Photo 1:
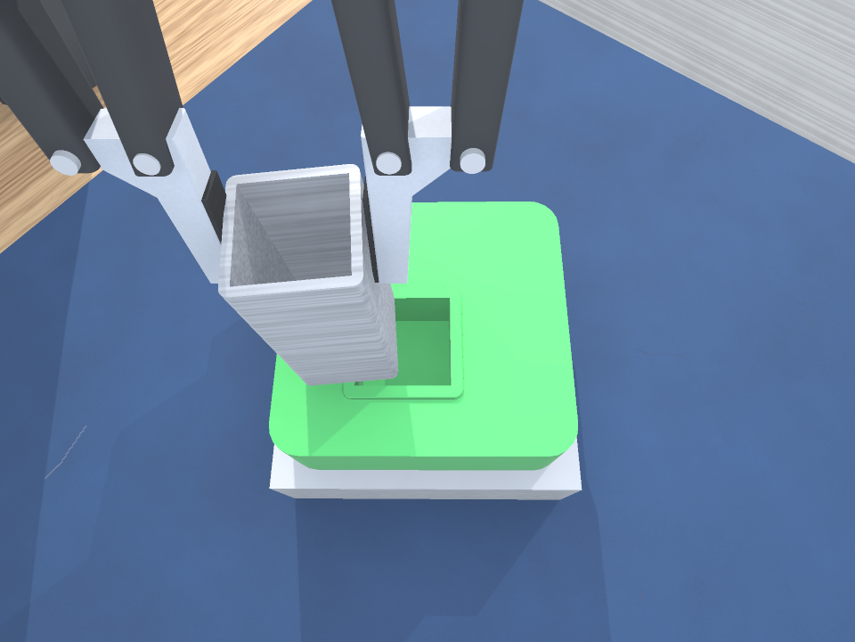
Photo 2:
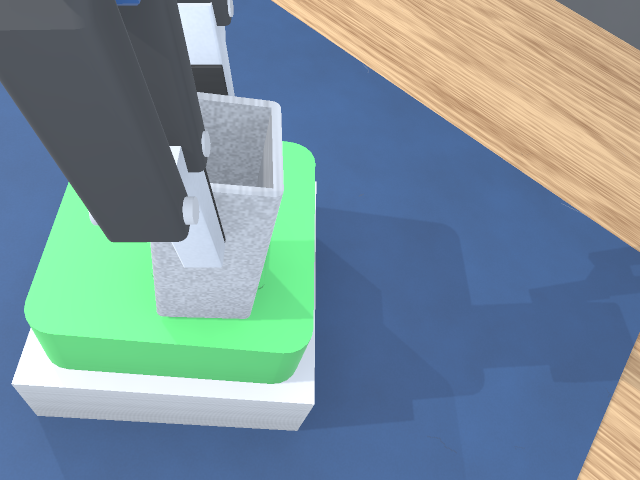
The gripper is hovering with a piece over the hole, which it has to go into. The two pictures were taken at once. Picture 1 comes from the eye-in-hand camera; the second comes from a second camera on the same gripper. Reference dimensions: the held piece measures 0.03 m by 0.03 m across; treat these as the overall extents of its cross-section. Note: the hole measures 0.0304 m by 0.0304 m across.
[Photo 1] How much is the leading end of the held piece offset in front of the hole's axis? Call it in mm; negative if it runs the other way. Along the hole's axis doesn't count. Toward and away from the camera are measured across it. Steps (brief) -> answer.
Photo 1: lower end at (350, 337), hole at (403, 340)
Photo 2: lower end at (206, 276), hole at (214, 236)
Let g be the gap along the axis, d the offset away from photo 1's camera, and s the offset to the right in photo 1
s ≈ -16.3 mm
In photo 1 it looks 3.8 mm out along the axis: 0.36 g + 0.93 d + 0.12 s = 3.8
In photo 2 it looks -13.7 mm out along the axis: 0.56 g - 0.2 d + 0.8 s = -13.7
Solving: g = 0.9 mm, d = 5.8 mm
=> -5.8
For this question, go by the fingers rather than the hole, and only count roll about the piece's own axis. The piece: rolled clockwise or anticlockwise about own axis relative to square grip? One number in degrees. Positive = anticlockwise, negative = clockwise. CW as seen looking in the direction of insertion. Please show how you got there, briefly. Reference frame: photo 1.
Across its lower end, its midline runs from (304, 341) to (396, 333)
Square in the fingers, that would run from (304, 338) to (396, 336)
So it's rolled about 4° anticlockwise
=> 4
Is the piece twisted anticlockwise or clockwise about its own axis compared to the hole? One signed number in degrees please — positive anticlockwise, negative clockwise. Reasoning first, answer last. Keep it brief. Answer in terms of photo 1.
Across its lower end, its midline runs from (304, 341) to (396, 333)
Matched to the hole, that would run from (304, 338) to (396, 336)
So it's rolled about 4° anticlockwise
=> 4
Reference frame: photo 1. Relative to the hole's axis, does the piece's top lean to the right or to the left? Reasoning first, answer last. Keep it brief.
Lower end at (350, 337)
50 mm back along its center line: (312, 266)
If it were straight, that would be at (319, 263)
The difference has a component of 8.2 px to the left
At about 4.18 px/mm, that's 8.2 / 4.18 = 2.0 mm
Its top leans asin(2.0 / 50) = 2° that way, so its lower end points to the right
=> left
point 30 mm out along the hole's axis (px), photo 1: (397, 302)
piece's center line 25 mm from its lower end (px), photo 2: (209, 237)
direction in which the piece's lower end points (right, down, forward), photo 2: [-0.22, 0.52, 0.82]
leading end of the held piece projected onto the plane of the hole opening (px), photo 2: (206, 277)
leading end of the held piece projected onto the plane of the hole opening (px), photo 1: (350, 338)
